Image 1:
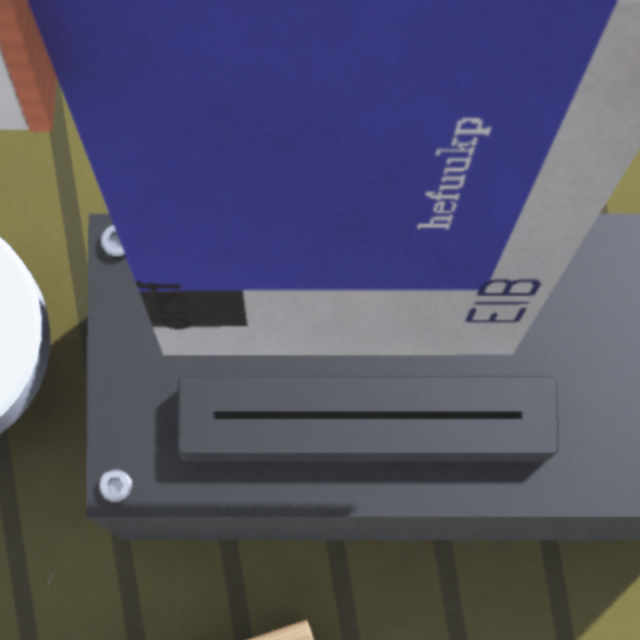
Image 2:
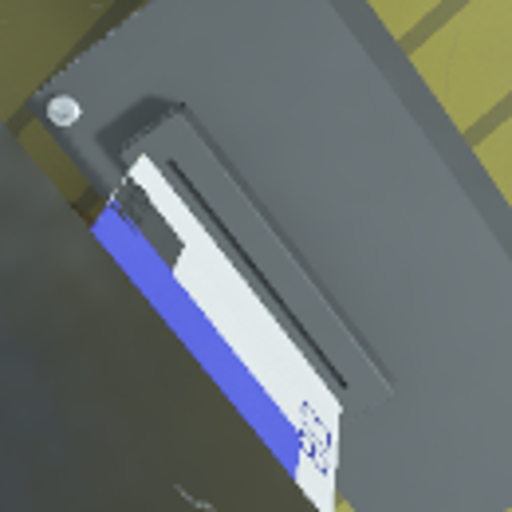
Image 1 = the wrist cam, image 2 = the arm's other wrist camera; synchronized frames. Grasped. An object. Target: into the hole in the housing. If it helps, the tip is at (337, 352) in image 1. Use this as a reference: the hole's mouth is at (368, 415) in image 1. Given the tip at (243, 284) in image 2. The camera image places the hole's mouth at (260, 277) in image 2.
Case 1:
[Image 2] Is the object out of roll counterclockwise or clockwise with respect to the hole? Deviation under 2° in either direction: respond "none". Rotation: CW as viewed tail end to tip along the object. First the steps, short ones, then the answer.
Across its tip, its midline runs from (146, 161) to (333, 400)
Matched to the hole, that would run from (146, 161) to (333, 400)
So it's rolled about 0°
Final answer: none
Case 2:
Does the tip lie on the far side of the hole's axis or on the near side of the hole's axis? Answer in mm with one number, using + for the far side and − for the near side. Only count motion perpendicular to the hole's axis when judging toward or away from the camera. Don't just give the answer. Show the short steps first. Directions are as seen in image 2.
Image 2: tip at (243, 284), hole at (260, 277)
Image 1: tip at (337, 352), hole at (368, 415)
Let g be the gap along the axis, d the offset away from image 2's camera, and s the offset to the right in image 2
s ≈ -2.3 mm
In image 2 it looks 1.9 mm out along the axis: 0.43 g + 0.9 d + 0.01 s = 1.9
In image 1 it looks 7.5 mm out along the axis: 0.25 g - 0.57 d + 0.79 s = 7.5
Solving: g = 20.2 mm, d = -7.5 mm
Final answer: -7.5
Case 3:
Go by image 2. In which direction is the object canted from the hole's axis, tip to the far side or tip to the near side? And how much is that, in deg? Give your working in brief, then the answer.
Tip at (243, 284)
30 mm back along its center line: (221, 365)
If it were straight, that would be at (211, 373)
The difference has a component of 9.6 px to the near side
At about 6.13 px/mm, that's 9.6 / 6.13 = 1.6 mm
Its tail end leans asin(1.6 / 30) = 3° that way, so its tip points to the far side
Final answer: Far side, 3°
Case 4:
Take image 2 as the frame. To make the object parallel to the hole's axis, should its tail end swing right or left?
Left
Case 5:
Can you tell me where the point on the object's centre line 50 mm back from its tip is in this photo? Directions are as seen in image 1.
(358, 173)
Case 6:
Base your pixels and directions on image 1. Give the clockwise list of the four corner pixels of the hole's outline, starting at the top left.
(219, 411), (516, 411), (516, 419), (219, 419)
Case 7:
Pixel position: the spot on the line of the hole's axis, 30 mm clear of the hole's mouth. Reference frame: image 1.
(384, 364)
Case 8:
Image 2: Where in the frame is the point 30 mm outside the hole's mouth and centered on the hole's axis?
(234, 354)
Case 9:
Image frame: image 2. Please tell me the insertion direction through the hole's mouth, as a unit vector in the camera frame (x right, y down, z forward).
[0.19, -0.51, 0.84]
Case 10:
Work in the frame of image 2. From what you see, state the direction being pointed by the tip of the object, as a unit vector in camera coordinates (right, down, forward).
[0.15, -0.47, 0.87]
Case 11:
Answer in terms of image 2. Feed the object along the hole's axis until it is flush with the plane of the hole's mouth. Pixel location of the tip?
(260, 237)
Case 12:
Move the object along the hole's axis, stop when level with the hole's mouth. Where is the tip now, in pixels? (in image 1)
(332, 388)
